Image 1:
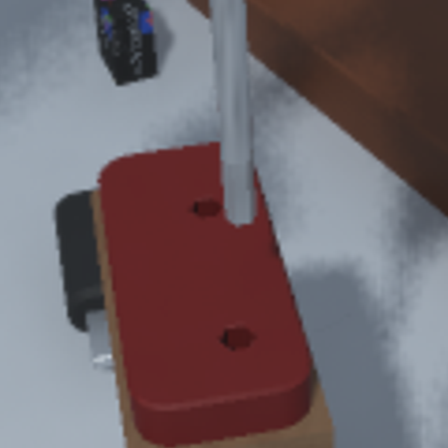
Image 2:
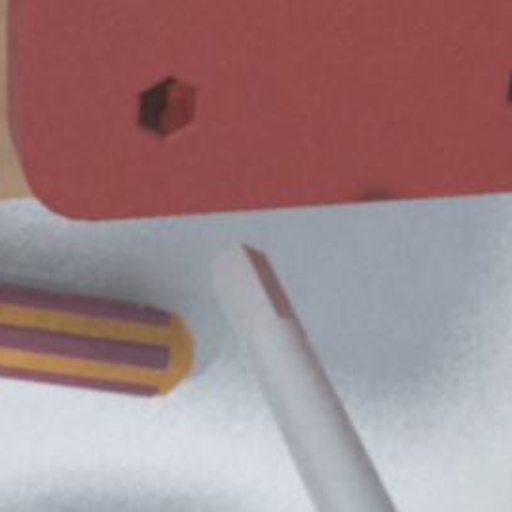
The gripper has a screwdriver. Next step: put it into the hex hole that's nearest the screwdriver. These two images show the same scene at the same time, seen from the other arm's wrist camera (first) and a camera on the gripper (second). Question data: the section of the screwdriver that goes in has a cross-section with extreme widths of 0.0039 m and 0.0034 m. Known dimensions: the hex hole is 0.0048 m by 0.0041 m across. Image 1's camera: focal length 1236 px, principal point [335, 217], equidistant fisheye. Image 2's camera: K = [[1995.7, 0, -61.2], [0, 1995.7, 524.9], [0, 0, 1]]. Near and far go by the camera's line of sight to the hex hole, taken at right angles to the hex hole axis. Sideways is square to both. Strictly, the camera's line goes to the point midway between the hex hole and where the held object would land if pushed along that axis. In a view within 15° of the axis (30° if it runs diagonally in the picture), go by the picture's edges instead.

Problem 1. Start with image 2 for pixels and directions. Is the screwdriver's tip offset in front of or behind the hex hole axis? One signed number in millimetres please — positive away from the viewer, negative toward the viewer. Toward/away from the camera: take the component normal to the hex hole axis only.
1.4
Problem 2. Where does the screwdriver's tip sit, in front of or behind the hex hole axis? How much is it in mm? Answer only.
1.4 mm behind
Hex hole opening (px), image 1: [237, 336]
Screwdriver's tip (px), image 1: [241, 217]
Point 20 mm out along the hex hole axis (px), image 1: [229, 225]
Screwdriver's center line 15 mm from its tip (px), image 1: [234, 120]
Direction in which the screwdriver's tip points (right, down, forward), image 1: [0.00, 0.75, 0.66]
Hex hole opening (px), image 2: [168, 109]
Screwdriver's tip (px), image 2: [237, 267]
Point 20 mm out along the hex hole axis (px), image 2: [234, 238]
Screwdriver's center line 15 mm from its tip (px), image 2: [296, 389]
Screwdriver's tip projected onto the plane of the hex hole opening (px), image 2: [168, 128]
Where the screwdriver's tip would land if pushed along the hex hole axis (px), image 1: [248, 334]
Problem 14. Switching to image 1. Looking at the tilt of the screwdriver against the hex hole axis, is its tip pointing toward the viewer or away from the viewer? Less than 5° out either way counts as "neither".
neither
